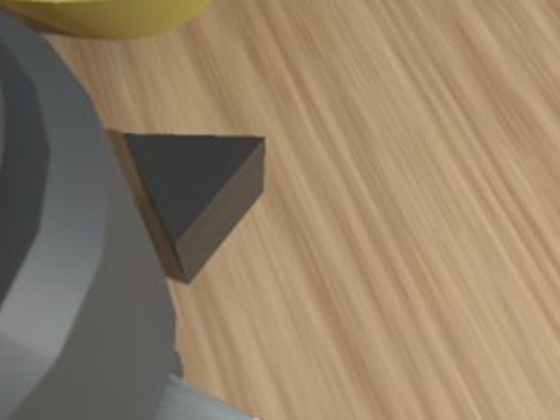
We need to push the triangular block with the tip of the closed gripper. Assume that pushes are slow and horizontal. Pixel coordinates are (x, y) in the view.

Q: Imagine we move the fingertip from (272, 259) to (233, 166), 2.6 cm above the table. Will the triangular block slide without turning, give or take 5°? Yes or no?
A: No

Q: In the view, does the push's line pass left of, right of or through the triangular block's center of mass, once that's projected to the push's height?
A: Right of it

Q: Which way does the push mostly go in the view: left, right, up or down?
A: up
